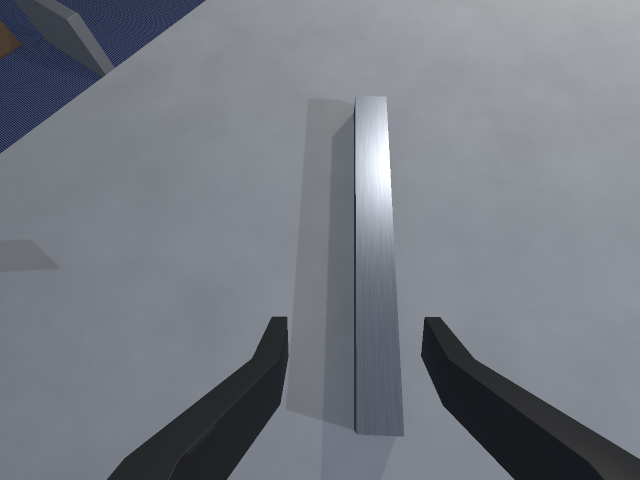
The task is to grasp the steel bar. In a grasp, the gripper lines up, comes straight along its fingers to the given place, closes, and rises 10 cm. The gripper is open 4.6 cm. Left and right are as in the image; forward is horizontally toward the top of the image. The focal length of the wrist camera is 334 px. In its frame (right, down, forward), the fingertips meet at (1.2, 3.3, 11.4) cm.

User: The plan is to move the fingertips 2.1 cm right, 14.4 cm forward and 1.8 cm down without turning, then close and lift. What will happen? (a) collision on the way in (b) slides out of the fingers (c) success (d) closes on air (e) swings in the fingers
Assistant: d

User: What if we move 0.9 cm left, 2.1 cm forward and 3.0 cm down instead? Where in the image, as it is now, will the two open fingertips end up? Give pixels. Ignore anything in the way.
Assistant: (276, 298) and (378, 298)

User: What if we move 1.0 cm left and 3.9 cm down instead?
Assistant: (273, 348) and (376, 348)
